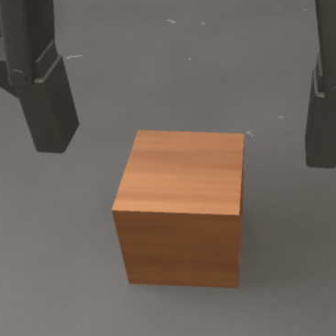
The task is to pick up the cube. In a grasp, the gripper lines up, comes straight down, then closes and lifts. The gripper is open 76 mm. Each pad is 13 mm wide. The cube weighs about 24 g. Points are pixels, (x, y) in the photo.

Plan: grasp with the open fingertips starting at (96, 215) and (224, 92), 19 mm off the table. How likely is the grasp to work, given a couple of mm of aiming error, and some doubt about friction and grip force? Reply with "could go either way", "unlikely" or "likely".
unlikely
